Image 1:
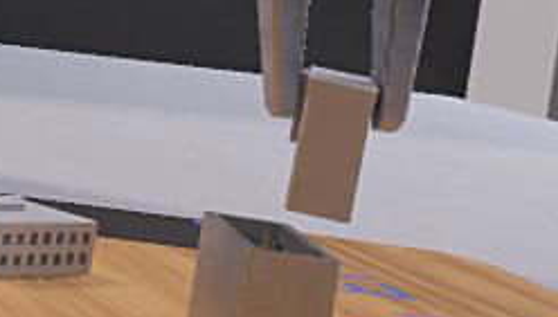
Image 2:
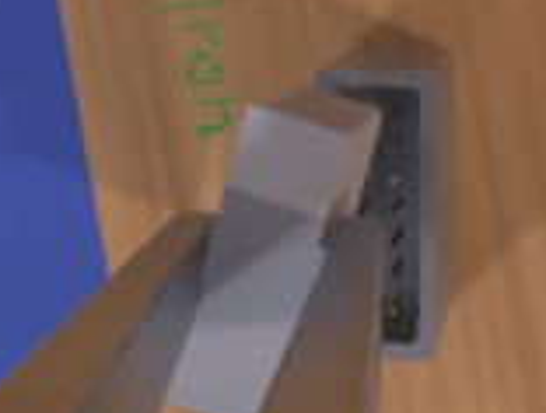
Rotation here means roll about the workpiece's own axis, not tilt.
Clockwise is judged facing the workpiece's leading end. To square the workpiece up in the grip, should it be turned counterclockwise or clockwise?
clockwise
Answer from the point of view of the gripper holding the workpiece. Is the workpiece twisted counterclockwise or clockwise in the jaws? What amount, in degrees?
clockwise, 15.4 degrees
